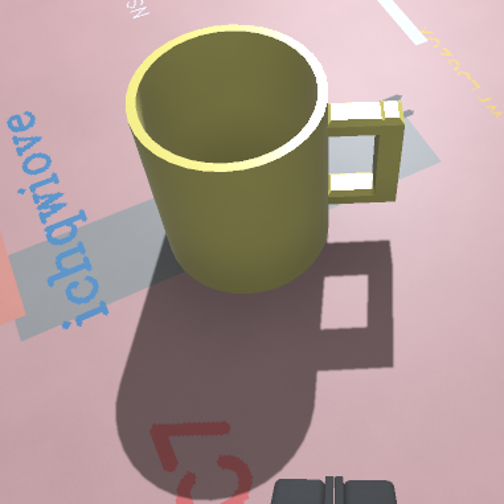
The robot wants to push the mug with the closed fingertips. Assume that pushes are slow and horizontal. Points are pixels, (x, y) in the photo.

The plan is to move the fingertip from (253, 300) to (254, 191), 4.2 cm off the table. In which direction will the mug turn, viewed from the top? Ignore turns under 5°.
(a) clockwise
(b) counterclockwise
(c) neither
c

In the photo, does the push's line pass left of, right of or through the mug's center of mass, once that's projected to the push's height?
Through it

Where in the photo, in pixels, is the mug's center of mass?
(256, 173)

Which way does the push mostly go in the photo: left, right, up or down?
up
